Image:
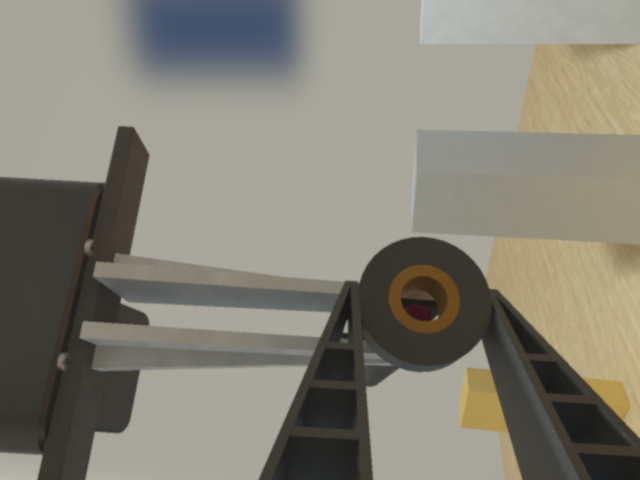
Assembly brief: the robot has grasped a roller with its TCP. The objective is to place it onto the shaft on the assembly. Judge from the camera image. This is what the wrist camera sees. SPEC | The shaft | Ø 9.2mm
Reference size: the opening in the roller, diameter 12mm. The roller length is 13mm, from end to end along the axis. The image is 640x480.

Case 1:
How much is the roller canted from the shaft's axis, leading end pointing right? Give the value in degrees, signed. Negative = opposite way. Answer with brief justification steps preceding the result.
Leading end at (416, 310)
10 mm back along its center line: (422, 301)
If it were straight, that would be at (424, 301)
The difference has a component of 2.1 px left
At about 3.8 px/mm, that's 2.1 / 3.8 = 0.6 mm
Its rear end leans asin(0.6 / 10) = 3° that way, so its leading end points right
Answer: 3

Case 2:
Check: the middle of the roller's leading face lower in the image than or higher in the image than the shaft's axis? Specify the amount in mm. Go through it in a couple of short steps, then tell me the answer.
Leading end at (416, 310), shaft at (417, 319)
Gap along the axis ≈ 3.5 mm
Pushed straight on, it lands at (414, 313)
Its miss has a component of 6.6 px up in the image
Scale that way ≈ 3.46 px/mm
Offset = 6.6 / 3.46 = 1.9 mm
Answer: higher, 1.9 mm
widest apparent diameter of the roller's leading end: 125 px
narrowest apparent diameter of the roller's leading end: 116 px
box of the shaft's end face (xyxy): [403, 306, 430, 333]
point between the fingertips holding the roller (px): (418, 301)
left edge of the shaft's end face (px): (403, 319)
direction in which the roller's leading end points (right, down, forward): [0.04, 0.37, 0.93]
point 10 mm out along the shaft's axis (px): (424, 312)
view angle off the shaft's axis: 17 degrees
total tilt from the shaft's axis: 3 degrees
